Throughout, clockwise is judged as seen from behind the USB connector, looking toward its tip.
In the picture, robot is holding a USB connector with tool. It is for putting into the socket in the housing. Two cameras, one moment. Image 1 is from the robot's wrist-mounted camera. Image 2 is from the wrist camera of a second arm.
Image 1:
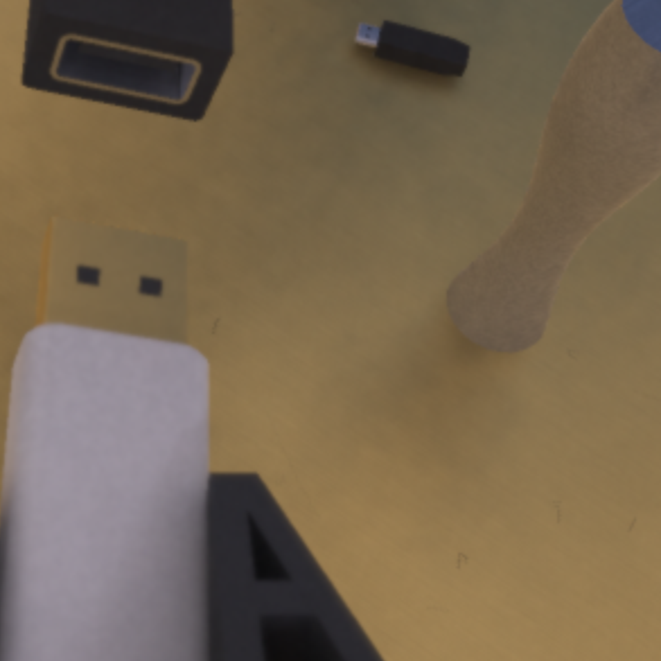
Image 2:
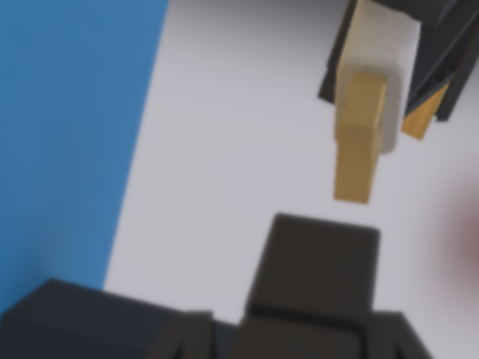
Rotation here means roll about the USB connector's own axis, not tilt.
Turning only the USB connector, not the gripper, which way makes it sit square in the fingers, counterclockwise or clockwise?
counterclockwise
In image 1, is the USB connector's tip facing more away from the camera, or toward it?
away
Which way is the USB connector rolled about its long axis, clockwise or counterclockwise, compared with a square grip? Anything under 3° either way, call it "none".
clockwise
